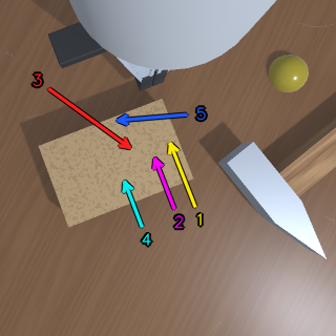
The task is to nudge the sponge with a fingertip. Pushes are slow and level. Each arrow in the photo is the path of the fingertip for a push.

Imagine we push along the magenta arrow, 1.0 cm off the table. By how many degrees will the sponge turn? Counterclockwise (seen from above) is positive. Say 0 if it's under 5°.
22
